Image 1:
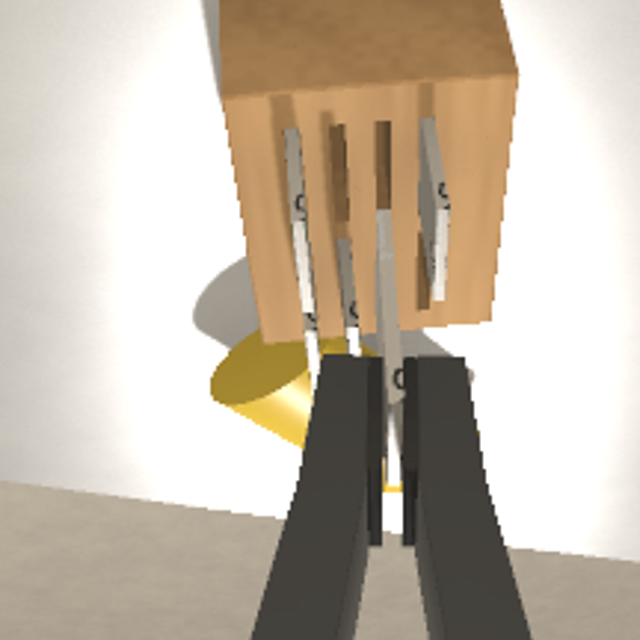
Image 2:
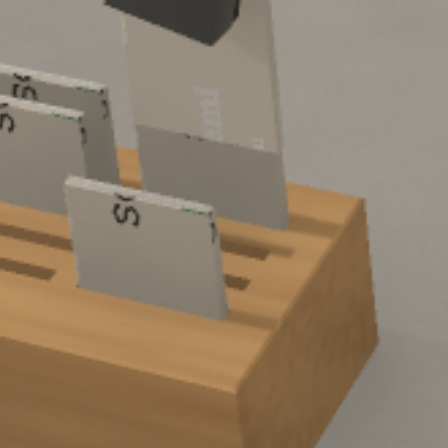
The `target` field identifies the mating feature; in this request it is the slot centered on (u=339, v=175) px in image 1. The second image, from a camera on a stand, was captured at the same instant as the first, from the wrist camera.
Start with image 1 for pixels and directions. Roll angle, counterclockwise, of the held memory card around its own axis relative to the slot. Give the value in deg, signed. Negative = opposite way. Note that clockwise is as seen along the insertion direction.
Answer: -1
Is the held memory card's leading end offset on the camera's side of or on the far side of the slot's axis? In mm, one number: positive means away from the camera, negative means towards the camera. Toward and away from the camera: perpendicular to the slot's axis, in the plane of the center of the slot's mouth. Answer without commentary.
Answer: -7
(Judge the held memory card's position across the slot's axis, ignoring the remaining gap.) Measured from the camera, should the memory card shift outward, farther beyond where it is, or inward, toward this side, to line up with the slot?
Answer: Outward
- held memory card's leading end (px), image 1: (382, 259)
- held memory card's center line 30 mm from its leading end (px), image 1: (394, 434)
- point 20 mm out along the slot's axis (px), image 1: (349, 268)
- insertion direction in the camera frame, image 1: [-0.13, -0.88, 0.45]
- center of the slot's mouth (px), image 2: (195, 239)
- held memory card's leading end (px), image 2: (208, 135)
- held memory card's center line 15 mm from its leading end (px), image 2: (198, 48)
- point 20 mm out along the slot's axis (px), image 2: (182, 132)
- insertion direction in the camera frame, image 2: [0.09, 0.90, 0.43]
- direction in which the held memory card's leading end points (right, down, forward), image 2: [0.08, 0.92, 0.38]
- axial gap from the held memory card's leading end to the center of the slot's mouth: 24 mm
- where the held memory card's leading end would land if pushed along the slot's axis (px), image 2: (224, 268)
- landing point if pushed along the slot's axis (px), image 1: (367, 143)
